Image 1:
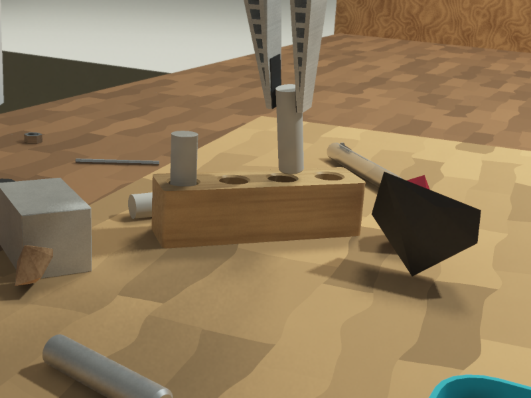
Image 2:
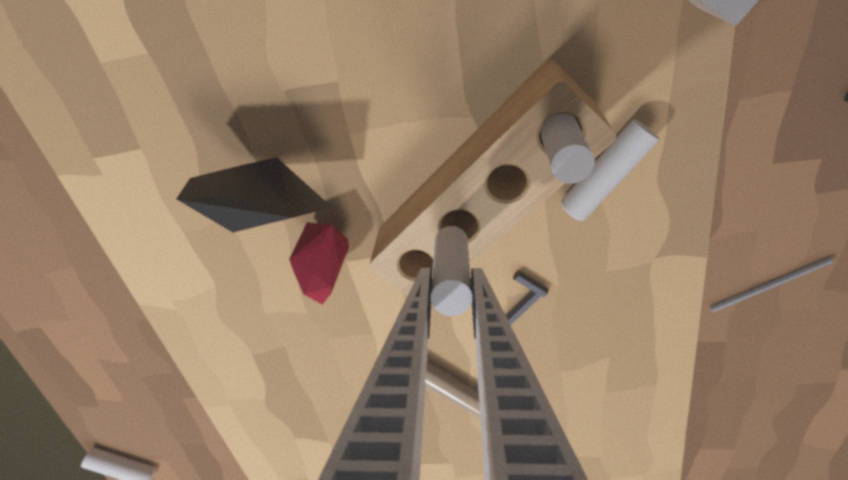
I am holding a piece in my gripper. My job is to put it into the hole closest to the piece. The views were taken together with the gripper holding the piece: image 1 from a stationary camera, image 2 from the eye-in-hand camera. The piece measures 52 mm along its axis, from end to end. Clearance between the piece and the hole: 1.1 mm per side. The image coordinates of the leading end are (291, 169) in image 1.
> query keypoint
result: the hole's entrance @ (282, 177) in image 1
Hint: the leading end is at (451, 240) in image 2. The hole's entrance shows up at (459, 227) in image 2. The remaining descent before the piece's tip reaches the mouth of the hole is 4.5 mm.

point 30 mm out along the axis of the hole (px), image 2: (458, 264)

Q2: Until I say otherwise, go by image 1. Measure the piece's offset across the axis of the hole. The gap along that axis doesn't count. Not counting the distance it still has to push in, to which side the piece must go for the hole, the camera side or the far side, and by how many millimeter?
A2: To the camera side, 3 mm.

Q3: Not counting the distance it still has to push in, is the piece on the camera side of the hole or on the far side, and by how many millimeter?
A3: On the far side, 3 mm.

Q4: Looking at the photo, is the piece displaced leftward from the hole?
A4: No
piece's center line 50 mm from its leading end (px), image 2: (451, 295)

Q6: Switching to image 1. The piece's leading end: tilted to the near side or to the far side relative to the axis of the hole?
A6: far side

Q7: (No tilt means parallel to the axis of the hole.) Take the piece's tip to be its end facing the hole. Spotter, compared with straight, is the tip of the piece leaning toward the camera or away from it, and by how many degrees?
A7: Away from the camera, 7°
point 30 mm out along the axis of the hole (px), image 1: (285, 129)
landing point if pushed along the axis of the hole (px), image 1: (290, 177)
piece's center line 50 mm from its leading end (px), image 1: (288, 91)
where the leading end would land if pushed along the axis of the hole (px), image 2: (451, 235)

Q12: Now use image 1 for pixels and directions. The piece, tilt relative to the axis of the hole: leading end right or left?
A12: right

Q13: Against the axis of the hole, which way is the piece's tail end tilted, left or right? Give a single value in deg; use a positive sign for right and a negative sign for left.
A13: -5

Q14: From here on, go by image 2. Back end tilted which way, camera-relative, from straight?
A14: Toward the camera.
